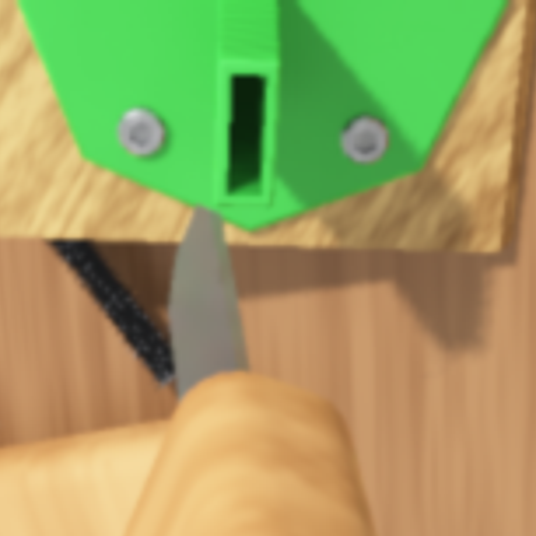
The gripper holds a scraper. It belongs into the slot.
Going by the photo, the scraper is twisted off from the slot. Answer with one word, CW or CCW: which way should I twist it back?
CCW

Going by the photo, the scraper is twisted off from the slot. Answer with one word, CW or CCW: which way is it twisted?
CW

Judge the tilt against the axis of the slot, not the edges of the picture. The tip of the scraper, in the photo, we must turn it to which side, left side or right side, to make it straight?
right

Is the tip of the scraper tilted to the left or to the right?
The tip is tilted to the left.

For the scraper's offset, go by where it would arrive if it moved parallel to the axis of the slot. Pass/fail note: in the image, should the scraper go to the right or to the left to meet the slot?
To the right

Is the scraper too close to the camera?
Yes.

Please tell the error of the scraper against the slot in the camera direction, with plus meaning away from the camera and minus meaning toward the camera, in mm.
-1.2 mm
